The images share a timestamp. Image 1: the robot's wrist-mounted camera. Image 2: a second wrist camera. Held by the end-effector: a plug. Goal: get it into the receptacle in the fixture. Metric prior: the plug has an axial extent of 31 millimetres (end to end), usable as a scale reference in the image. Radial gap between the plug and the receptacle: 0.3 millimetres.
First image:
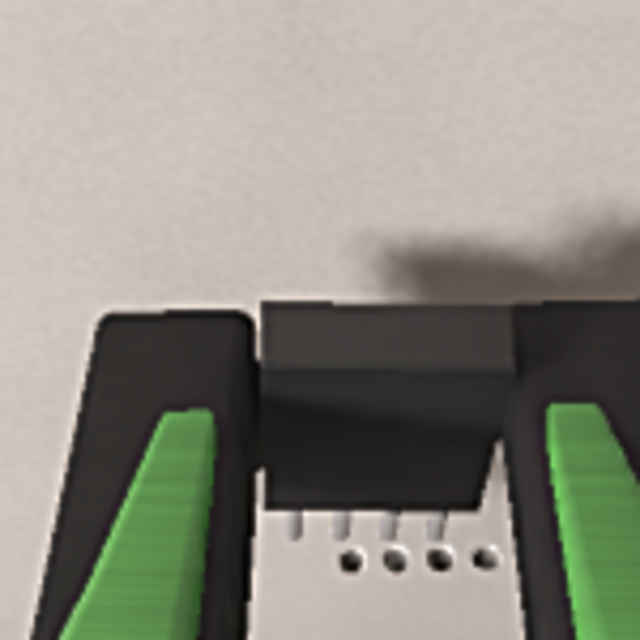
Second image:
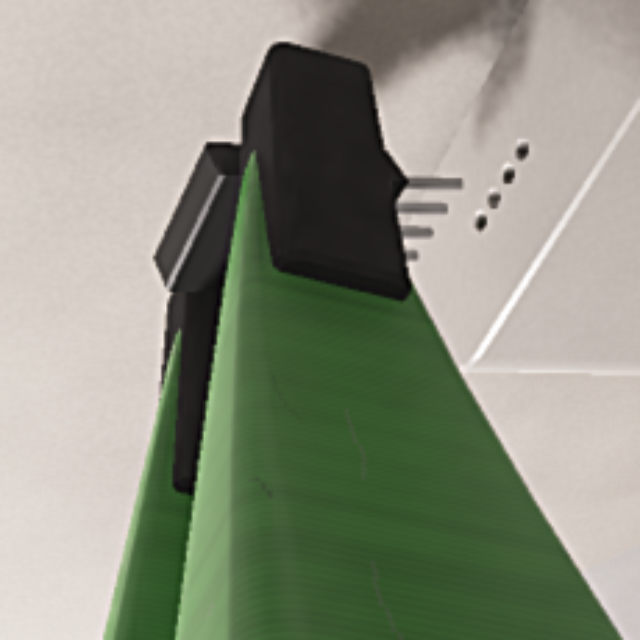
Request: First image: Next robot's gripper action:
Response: Swing the plug's back end 3.8° left and 8.6° farther from the camera, pivoting on its leading end. Shift the plug 4.2 mm right and 1.7 mm farther from the camera. Then guide it straight in.
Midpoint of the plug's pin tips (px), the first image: (364, 532)
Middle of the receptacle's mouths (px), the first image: (419, 558)
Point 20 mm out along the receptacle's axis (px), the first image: (419, 412)
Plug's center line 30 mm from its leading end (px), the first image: (386, 339)
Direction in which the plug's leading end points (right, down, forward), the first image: [-0.02, 0.57, 0.82]
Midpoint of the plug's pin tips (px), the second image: (436, 220)
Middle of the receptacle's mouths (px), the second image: (500, 186)
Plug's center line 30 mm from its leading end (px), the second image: (191, 218)
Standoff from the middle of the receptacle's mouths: 7.0 mm
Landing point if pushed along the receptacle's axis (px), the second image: (490, 225)
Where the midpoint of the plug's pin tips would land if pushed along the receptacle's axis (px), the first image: (366, 579)
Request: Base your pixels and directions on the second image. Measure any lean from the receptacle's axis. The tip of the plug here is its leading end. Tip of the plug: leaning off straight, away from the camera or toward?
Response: Away
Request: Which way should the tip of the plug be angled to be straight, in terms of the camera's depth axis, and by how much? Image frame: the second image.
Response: Toward the camera, 8.9°
